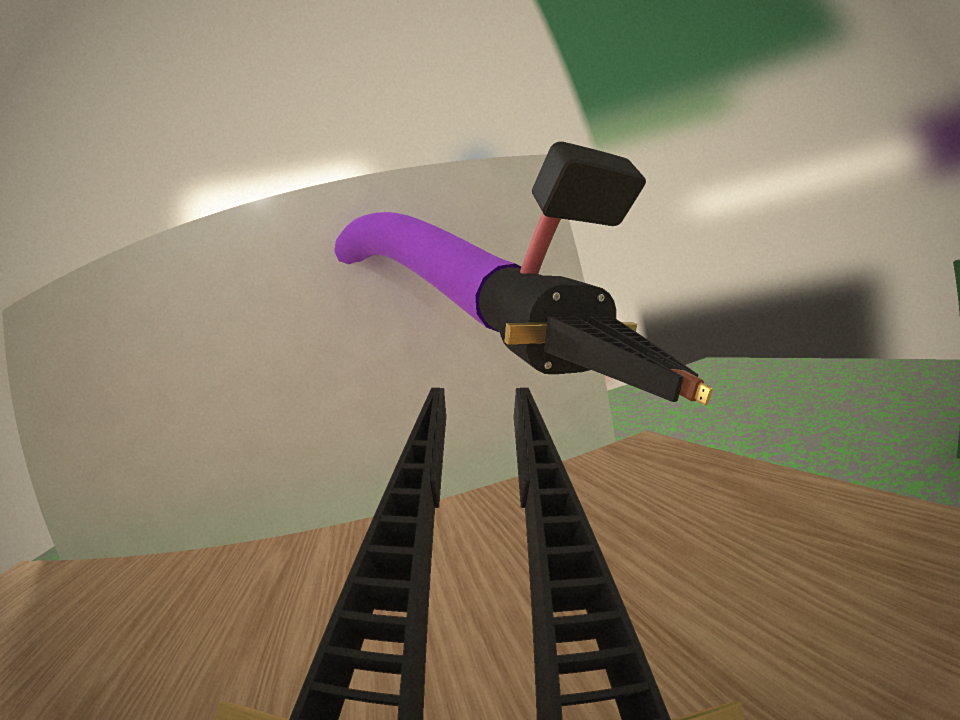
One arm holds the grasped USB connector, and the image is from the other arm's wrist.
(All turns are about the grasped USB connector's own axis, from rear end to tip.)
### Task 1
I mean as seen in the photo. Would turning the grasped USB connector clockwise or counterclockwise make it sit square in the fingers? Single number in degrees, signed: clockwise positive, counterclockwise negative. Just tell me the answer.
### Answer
-4.6
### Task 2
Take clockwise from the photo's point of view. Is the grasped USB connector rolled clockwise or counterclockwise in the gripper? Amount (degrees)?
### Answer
4.6 deg clockwise
